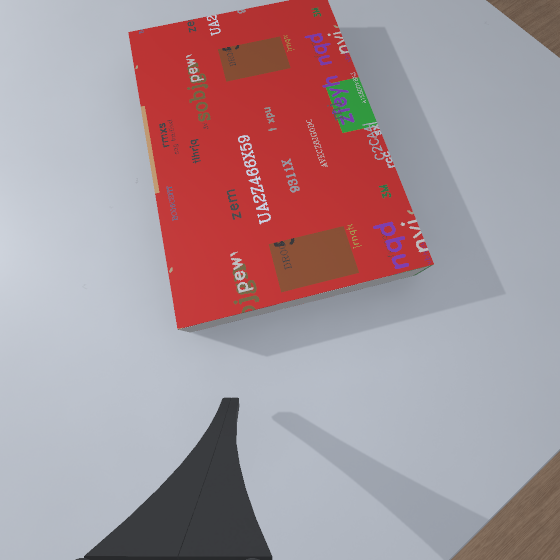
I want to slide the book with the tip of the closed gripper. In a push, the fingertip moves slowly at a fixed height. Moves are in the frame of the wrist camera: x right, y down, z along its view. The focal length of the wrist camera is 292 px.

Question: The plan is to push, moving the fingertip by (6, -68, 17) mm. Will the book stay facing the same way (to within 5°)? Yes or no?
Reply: Yes

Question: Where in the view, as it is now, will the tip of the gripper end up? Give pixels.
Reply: (249, 253)

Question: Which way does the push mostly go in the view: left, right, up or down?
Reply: up

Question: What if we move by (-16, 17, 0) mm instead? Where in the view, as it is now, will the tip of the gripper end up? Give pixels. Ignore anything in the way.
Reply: (196, 439)

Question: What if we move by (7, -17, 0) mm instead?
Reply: (247, 362)

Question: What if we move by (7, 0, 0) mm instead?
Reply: (247, 400)
